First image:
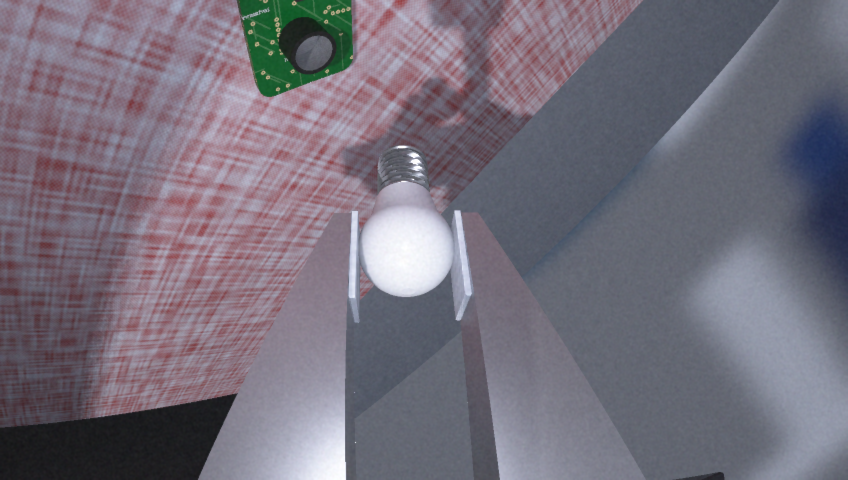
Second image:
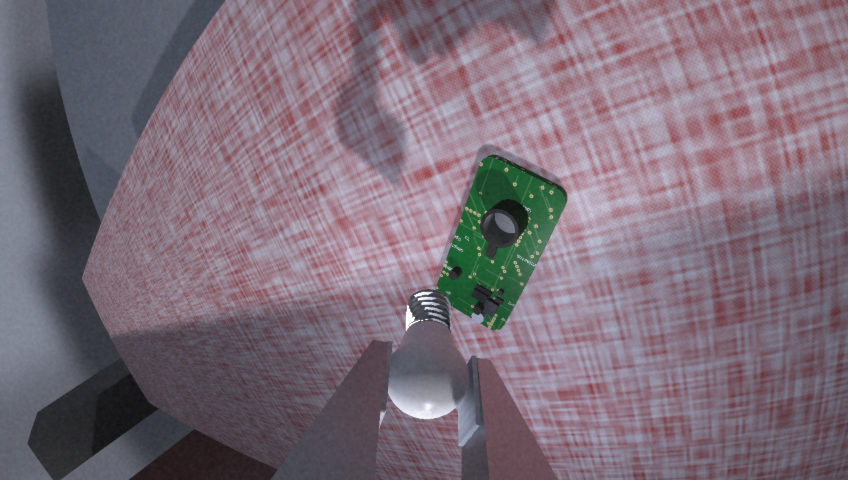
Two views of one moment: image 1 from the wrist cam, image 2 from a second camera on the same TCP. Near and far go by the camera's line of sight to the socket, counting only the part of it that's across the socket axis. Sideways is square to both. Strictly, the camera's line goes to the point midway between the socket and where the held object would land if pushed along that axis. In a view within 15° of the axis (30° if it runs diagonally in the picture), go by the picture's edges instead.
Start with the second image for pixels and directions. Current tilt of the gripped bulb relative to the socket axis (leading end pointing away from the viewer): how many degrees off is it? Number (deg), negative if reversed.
9
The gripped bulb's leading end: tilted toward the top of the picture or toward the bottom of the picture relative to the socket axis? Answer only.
Up
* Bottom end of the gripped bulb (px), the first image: [402, 161]
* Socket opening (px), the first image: [314, 53]
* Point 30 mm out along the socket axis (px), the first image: [349, 93]
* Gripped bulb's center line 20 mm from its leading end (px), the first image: [404, 218]
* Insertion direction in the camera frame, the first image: [-0.56, -0.73, 0.40]
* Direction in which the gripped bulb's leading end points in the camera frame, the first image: [-0.06, -0.83, 0.55]
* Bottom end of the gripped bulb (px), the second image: [429, 303]
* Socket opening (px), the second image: [499, 228]
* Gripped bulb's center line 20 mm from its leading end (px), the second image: [427, 352]
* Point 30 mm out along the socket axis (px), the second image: [471, 256]
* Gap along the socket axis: 65.3 mm
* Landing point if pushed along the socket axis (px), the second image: [501, 230]
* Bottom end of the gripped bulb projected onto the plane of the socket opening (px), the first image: [311, 54]
